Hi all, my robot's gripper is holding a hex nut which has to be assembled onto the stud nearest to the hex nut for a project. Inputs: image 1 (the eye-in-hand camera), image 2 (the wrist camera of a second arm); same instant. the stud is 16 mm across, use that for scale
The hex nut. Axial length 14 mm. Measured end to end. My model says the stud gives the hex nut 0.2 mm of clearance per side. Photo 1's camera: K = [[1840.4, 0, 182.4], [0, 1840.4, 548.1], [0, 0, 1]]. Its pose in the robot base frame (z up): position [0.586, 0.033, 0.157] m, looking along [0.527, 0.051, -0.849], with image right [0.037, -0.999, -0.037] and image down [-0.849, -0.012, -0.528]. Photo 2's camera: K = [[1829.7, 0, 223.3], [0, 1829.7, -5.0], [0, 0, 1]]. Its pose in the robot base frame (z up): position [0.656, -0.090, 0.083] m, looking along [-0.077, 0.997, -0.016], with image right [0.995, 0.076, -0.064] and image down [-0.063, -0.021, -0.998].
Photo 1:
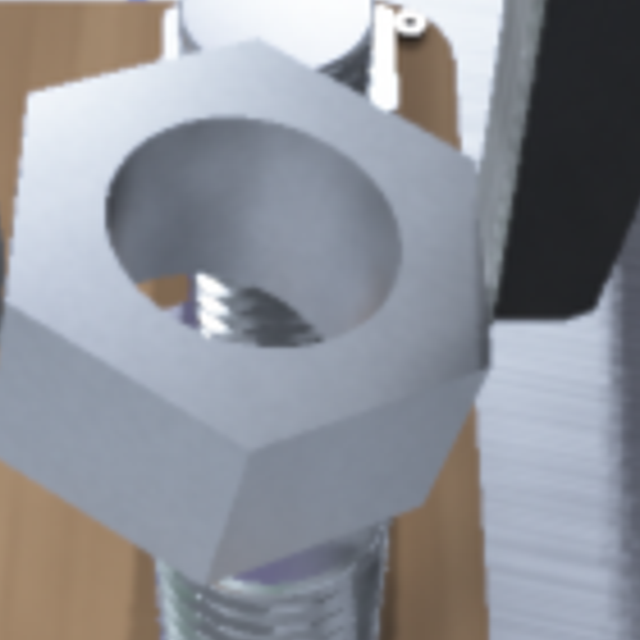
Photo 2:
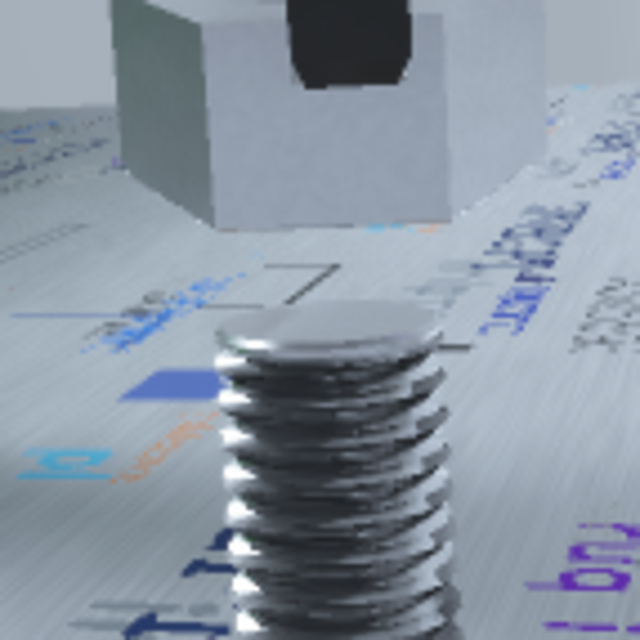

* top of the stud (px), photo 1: (269, 487)
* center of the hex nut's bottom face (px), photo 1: (210, 379)
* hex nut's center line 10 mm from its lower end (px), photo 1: (242, 270)
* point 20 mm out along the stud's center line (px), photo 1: (270, 285)
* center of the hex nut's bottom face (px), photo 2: (334, 166)
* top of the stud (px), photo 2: (327, 320)
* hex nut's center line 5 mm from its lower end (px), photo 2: (330, 96)
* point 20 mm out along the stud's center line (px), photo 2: (308, 25)
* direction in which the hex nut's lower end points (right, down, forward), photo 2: [0.06, 0.97, 0.22]
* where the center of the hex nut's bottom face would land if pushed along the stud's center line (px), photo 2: (343, 309)
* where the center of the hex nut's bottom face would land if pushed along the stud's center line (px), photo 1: (214, 473)
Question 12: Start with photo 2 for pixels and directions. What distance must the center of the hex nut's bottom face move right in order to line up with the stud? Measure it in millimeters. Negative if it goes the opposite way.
-1.1
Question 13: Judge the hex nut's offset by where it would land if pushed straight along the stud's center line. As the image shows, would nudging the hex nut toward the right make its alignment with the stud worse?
Yes
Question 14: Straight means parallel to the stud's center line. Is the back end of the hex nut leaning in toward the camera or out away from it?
toward
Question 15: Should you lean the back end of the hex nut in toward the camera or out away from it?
away
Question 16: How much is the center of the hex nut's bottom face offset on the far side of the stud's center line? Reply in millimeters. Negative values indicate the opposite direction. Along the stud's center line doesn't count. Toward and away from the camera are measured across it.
3.6
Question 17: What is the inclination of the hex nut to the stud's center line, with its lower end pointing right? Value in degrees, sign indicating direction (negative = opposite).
-0.5
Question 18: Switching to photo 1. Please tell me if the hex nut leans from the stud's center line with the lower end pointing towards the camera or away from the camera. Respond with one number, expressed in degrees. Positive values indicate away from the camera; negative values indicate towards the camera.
-0.4
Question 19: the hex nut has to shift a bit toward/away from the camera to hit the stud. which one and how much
toward, 1.2 mm
